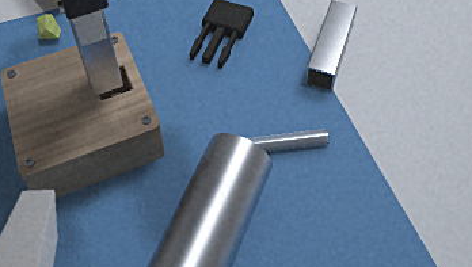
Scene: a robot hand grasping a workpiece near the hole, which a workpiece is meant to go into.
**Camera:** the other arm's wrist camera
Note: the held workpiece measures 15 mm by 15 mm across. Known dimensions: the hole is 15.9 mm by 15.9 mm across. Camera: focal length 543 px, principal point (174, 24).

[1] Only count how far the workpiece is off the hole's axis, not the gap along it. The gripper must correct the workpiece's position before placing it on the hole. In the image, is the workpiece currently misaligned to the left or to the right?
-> To the left
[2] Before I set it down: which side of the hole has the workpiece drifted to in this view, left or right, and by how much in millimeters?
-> Left, 3.2 millimeters
